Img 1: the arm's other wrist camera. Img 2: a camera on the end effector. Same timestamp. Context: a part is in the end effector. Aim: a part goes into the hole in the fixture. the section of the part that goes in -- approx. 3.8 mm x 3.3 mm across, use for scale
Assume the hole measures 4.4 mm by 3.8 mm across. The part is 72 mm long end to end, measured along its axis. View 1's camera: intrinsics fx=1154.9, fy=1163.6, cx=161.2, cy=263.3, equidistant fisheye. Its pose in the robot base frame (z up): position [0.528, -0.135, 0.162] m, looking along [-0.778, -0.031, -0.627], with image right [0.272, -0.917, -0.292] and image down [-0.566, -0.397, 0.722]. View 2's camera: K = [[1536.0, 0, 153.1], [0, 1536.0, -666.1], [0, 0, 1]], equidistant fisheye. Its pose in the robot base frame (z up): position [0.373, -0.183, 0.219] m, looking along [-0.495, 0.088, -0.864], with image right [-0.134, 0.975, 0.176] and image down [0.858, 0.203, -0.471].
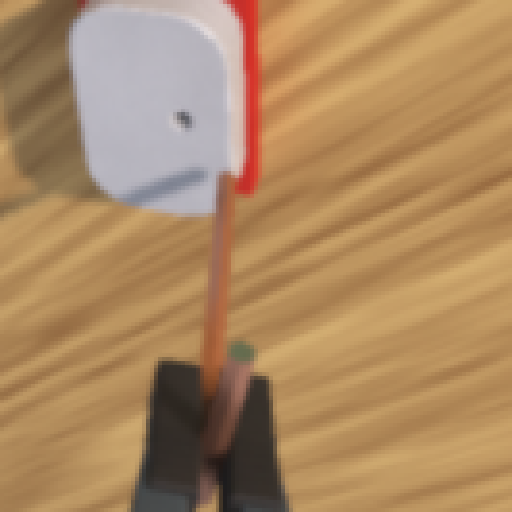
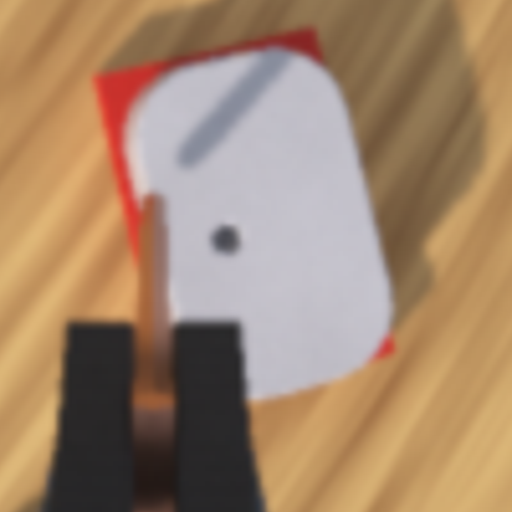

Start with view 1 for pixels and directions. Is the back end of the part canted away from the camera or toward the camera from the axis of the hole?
Toward
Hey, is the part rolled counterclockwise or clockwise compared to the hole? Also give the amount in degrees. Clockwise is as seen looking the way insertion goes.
Can't tell exactly from this view: somewhere between 33° clockwise and 10° counterclockwise. A closer look or another angle would help.
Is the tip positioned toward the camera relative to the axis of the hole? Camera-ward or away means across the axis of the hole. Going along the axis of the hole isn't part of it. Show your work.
View 1: tip at (226, 178), hole at (181, 121)
View 2: tip at (153, 203), hole at (227, 238)
Let g be the gap along the axis, d the offset away from view 1's camera, and s the offset to the right in view 1
s ≈ 10.9 mm
In view 1 it looks 5.9 mm out along the axis: 0.7 g + 0.71 d - 0.03 s = 5.9
In view 2 it looks -1.0 mm across the axis (down is positive): -0.96 d + 0.28 s = -1.0
Solving: g = 4.6 mm, d = 4.2 mm
=> No
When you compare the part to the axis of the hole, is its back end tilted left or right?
Right
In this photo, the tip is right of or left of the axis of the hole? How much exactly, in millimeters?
Right, 10.9 mm
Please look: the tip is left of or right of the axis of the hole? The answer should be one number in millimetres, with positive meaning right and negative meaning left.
10.9
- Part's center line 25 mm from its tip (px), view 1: (219, 267)
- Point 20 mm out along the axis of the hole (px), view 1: (147, 200)
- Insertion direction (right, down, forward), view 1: [0.29, -0.72, 0.63]
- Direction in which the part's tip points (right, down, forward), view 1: [0.09, -0.62, 0.78]
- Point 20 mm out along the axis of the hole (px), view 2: (265, 252)
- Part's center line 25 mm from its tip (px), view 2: (153, 262)
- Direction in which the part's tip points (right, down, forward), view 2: [0.00, 0.29, 0.96]
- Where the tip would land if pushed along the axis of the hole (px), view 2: (147, 201)
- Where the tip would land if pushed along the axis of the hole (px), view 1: (232, 161)
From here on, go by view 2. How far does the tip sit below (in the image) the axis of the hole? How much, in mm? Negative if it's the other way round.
-5.3
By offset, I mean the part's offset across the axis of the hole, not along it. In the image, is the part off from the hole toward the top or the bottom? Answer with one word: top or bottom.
top
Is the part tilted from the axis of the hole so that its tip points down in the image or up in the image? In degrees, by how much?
Up, 12°
